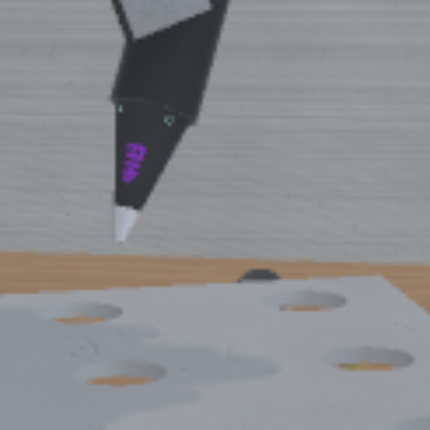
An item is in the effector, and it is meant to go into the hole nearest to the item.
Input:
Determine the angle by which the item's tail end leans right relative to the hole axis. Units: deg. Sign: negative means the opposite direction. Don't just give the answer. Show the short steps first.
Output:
Lower end at [118, 241]
20 mm back along its center line: [154, 105]
If it were straight, that would be at [118, 100]
The difference has a component of 37.0 px right
At about 6.9 px/mm, that's 37.0 / 6.9 = 5.4 mm
Its tail end leans asin(5.4 / 20) = 16° that way, so its lower end points left
Answer: 16
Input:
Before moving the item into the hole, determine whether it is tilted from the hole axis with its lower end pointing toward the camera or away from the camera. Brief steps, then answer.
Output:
If it were straight, the item would be seen about 78° from end-on
It's seen about 96° from end-on
Its tail end leans 96 - 78 = 18° away from the camera, so its lower end points toward the camera
Answer: toward
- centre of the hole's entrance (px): [119, 372]
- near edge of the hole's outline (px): [119, 385]
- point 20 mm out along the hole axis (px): [119, 239]
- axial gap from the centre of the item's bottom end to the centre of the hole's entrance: 19.7 mm
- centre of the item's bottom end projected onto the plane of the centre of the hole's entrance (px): [119, 372]
